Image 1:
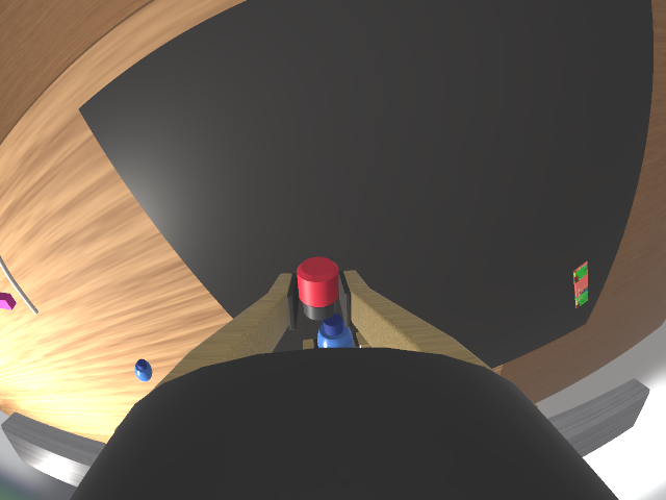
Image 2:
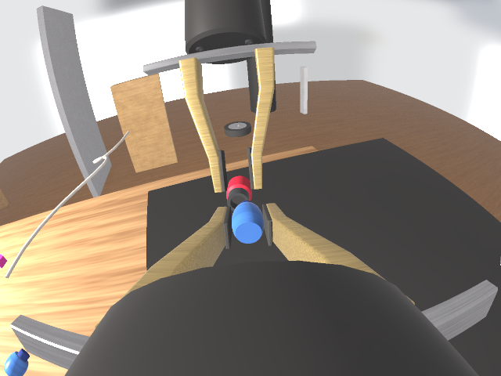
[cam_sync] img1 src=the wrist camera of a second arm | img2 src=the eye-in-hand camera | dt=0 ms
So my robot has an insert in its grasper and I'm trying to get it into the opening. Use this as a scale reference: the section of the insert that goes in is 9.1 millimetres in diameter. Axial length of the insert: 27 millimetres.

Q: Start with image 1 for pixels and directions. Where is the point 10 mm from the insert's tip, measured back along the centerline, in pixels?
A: (334, 334)
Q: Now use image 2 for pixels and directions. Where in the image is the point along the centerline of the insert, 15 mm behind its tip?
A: (247, 220)
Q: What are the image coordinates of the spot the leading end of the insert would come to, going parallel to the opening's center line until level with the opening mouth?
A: (246, 201)
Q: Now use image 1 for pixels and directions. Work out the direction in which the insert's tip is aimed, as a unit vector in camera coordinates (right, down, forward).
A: [-0.09, -0.86, -0.50]
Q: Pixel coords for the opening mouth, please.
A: (319, 309)
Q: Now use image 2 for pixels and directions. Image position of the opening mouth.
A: (238, 202)
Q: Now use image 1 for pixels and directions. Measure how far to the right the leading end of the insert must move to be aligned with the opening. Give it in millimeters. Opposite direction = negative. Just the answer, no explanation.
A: -6
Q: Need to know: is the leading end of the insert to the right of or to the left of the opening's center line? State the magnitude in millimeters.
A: 6 mm right
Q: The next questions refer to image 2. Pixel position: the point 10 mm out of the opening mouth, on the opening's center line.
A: (236, 211)
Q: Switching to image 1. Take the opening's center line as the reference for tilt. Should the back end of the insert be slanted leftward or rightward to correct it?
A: It should be slanted leftward.
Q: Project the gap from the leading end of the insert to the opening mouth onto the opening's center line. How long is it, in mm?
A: 6 mm
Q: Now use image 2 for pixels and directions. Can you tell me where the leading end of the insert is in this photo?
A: (246, 206)
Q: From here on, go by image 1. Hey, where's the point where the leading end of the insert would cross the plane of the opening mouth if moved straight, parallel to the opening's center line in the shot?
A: (332, 309)
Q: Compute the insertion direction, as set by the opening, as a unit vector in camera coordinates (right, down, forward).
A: [-0.01, -0.86, -0.52]
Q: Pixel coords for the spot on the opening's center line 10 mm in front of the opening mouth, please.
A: (320, 324)
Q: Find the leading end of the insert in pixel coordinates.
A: (332, 319)
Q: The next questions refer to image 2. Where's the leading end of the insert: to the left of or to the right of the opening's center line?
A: right
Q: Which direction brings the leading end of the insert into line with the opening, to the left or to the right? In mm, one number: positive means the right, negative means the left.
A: -6
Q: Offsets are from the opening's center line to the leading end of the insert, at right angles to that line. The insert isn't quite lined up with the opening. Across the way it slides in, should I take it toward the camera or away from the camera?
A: away
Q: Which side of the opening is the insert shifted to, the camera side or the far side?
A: The camera side, 2 mm.
